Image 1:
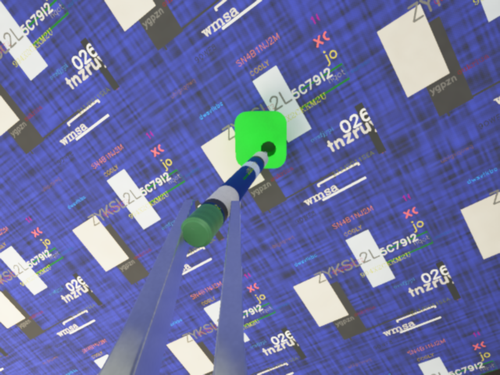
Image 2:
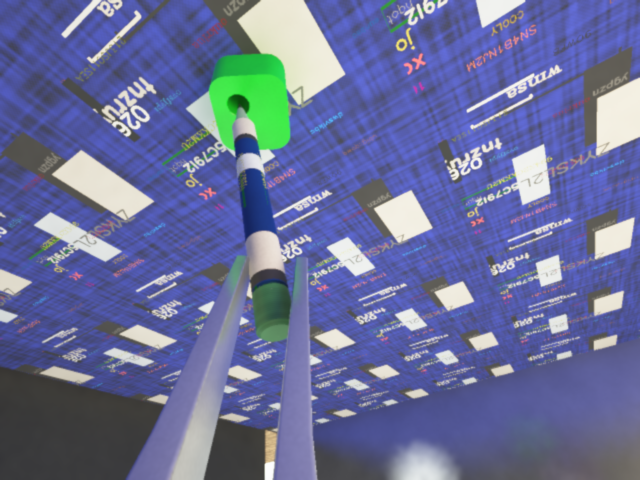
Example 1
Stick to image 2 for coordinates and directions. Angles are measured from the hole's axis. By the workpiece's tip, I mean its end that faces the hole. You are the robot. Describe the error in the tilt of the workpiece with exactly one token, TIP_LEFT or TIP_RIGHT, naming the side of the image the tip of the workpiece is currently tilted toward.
TIP_LEFT

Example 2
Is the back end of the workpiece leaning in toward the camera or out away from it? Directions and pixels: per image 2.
toward

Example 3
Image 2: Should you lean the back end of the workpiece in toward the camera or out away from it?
away

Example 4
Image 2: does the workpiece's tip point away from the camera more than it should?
yes

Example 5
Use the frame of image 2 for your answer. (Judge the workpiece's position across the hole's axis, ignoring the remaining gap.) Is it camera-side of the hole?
Yes.

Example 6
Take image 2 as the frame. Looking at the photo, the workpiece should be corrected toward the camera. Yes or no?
No

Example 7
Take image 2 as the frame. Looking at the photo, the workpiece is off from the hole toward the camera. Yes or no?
Yes
